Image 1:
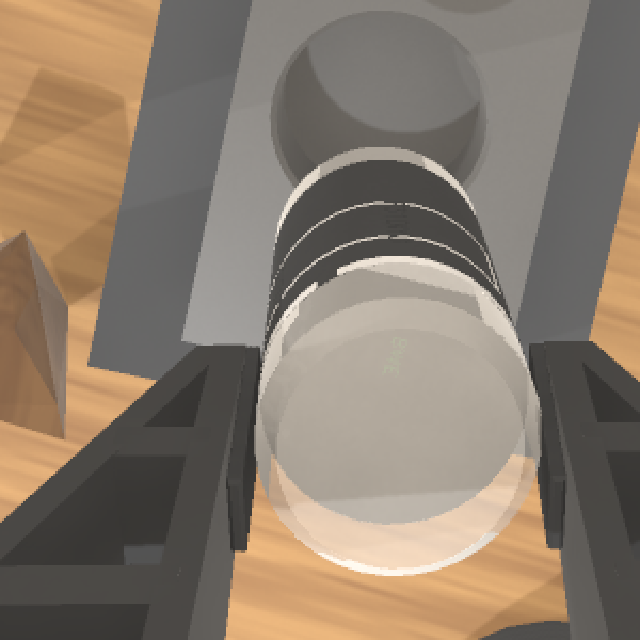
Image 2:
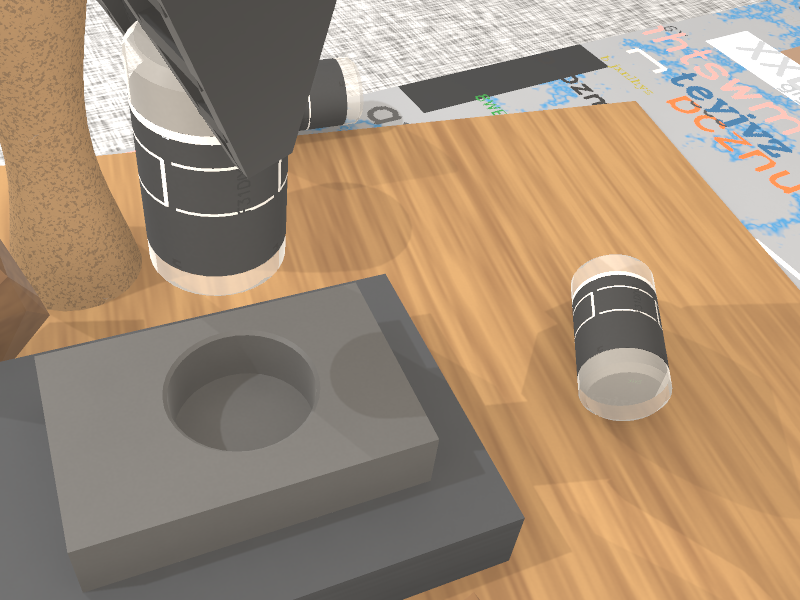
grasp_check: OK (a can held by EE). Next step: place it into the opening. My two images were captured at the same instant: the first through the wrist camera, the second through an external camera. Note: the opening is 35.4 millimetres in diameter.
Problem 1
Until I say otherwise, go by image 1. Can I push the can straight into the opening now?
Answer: No. Swing the can's tail end 3° to the left, pivoting on its leading end. Then push it straight in.

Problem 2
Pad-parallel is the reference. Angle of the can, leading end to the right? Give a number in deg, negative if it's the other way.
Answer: -3
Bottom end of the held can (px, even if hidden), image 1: (377, 241)
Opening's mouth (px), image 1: (381, 120)
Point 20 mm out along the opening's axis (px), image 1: (380, 158)
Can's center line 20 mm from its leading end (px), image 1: (385, 308)
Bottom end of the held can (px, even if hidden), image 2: (218, 253)
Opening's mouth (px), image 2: (242, 387)
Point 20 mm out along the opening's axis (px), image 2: (238, 331)
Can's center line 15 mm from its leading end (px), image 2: (215, 197)
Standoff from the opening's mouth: 45 mm
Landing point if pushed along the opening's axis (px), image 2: (230, 391)
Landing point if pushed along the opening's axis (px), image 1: (380, 138)
